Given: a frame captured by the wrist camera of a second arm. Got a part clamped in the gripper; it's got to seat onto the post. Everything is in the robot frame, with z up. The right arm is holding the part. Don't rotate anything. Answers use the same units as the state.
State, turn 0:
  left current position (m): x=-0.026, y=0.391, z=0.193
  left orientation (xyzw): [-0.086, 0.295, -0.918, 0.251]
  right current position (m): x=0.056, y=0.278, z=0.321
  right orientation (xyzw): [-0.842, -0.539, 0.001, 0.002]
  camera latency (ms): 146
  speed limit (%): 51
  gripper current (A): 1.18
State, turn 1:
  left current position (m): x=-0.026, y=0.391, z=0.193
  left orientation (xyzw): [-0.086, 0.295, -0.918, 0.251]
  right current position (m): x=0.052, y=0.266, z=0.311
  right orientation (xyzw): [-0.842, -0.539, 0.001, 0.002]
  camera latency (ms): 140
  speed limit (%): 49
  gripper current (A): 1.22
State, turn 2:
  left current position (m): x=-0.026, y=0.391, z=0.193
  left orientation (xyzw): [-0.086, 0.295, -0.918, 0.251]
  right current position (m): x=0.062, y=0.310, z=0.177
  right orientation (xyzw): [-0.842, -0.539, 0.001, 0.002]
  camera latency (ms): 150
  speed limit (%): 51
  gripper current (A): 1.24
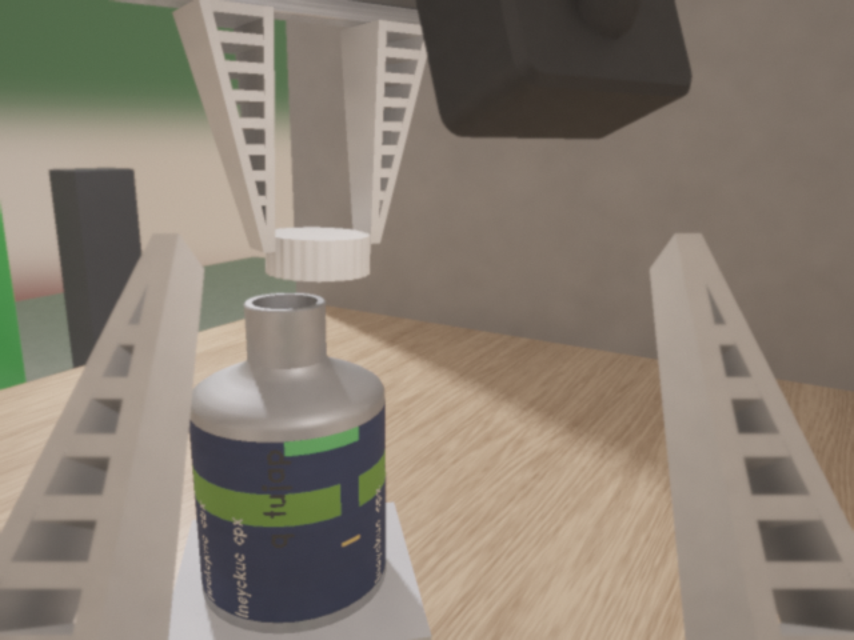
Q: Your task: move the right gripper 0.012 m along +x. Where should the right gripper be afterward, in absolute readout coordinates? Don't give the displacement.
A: x=0.074, y=0.310, z=0.177
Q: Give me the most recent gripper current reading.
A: 1.24 A
